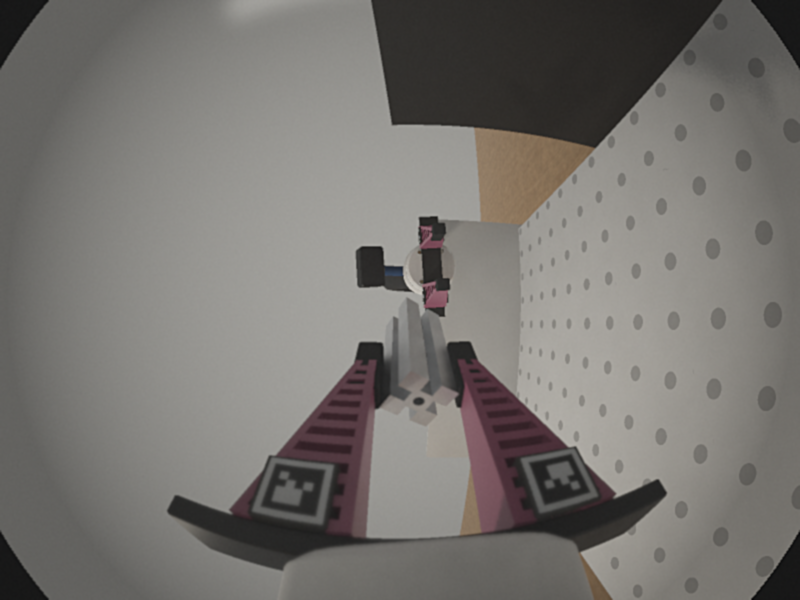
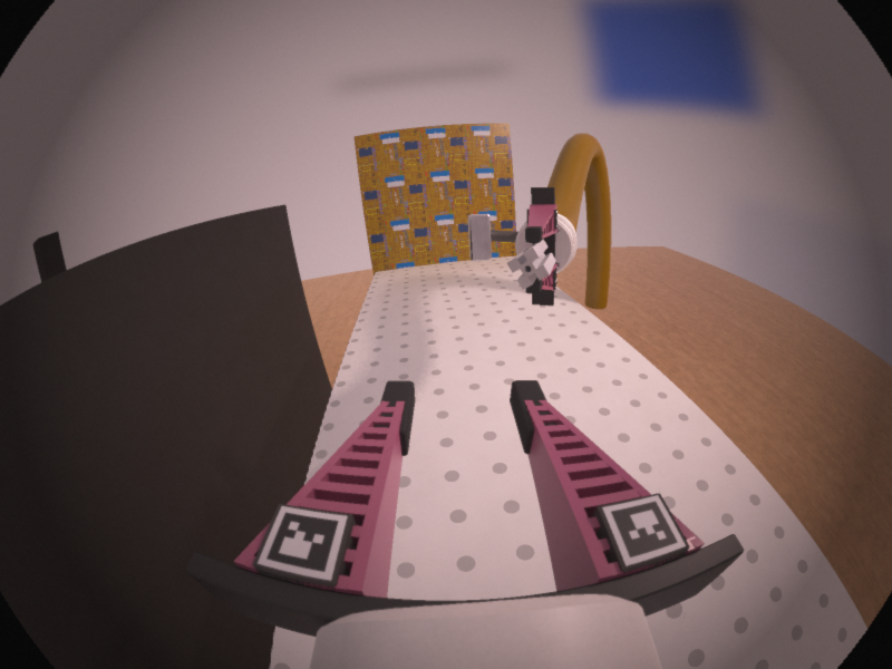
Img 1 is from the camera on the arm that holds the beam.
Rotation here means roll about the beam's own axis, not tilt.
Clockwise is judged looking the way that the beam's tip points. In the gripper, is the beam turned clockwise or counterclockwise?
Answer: clockwise
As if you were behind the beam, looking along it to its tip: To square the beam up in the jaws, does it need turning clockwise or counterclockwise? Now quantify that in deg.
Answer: 32 deg counterclockwise
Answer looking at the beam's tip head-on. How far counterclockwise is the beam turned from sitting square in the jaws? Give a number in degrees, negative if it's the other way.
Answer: 32
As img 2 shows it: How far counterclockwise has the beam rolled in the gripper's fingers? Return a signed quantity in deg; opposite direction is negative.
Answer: 32
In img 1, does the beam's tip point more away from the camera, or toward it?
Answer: away
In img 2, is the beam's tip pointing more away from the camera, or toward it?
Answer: toward
